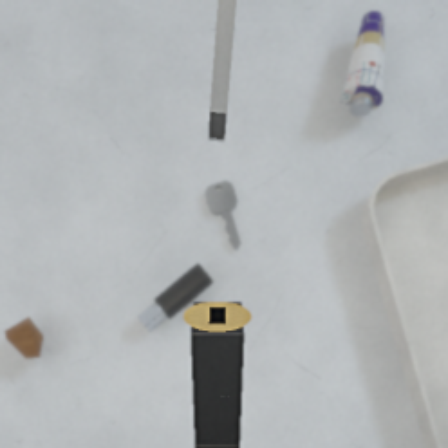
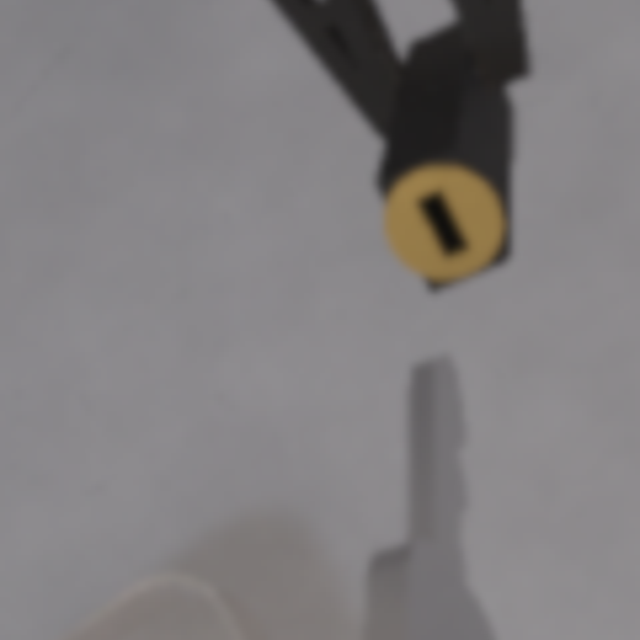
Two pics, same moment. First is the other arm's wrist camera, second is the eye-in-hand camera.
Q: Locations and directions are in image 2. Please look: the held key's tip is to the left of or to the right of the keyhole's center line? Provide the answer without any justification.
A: right
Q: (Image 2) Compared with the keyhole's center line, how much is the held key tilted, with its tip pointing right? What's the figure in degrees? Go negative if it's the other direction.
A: -5
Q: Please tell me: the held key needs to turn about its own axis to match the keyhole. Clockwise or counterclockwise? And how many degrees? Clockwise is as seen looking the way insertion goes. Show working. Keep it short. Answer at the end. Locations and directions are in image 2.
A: Across its tip, its midline runs from [426, 368] to [452, 359]
Matched to the keyhole, that would run from [426, 368] to [451, 359]
So it's rolled about 1° clockwise
Answer: counterclockwise, 1°
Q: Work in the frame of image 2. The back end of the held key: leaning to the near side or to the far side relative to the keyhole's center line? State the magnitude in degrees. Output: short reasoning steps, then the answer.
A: Tip at [439, 364]
20 mm back along its center line: [439, 533]
If it were straight, that would be at [426, 476]
The difference has a component of 60.9 px to the far side
At about 10.0 px/mm, that's 60.9 / 10.0 = 6.1 mm
Its back end leans asin(6.1 / 20) = 18° that way, so its tip points to the near side
Answer: far side, 18°
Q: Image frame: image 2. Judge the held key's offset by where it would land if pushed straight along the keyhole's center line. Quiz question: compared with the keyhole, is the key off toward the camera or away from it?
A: Away from it
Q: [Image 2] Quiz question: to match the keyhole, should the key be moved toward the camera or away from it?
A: Toward it
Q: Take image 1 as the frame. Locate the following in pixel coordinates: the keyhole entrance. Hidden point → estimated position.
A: [217, 315]
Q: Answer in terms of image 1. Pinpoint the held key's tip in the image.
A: [216, 139]
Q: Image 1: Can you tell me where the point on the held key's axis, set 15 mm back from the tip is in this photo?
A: [225, 25]
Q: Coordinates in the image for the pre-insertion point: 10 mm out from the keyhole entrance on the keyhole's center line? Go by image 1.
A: [217, 263]
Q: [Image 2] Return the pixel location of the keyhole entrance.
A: [443, 224]
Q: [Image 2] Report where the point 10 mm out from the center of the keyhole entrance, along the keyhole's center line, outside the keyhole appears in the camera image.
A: [438, 261]
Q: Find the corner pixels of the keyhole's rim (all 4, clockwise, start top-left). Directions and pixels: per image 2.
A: [415, 199], [441, 188], [470, 248], [445, 259]
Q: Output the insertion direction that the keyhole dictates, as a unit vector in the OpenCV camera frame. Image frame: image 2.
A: [0.04, -0.56, 0.83]
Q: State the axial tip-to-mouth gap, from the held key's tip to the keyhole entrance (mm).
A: 29.1 mm
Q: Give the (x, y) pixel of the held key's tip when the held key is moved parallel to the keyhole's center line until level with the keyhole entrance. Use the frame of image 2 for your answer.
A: [452, 241]
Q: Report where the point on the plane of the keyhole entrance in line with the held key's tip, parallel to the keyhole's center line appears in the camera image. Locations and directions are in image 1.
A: [216, 310]
